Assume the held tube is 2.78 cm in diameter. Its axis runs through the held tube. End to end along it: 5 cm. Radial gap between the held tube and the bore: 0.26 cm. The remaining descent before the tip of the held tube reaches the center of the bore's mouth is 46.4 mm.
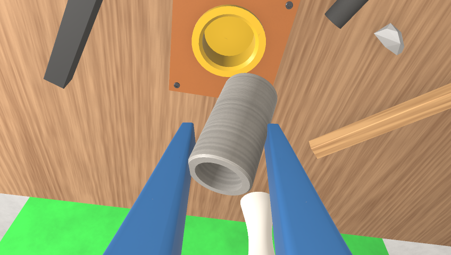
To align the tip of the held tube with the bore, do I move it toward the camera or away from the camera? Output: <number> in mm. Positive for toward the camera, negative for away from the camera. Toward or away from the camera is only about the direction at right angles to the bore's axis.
+6.8
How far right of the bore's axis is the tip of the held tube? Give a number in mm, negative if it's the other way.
+11.4
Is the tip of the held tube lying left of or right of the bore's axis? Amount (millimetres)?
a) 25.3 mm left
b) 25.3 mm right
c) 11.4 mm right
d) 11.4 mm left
c
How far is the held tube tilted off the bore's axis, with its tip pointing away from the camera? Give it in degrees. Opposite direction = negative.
-9
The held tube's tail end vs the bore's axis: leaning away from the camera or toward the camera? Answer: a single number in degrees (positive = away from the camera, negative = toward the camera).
+9
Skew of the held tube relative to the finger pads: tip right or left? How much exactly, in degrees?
17° right
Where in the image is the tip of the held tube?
[250, 95]
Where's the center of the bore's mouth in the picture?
[228, 44]
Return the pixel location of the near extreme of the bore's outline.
[227, 17]
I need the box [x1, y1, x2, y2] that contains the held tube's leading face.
[224, 72, 277, 114]
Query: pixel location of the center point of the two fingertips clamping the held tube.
[230, 134]
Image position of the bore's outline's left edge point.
[202, 45]
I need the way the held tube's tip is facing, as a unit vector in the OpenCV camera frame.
[0.31, -0.73, 0.62]
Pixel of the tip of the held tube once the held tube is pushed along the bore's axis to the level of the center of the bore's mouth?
[247, 54]
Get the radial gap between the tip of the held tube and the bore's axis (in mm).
13.3
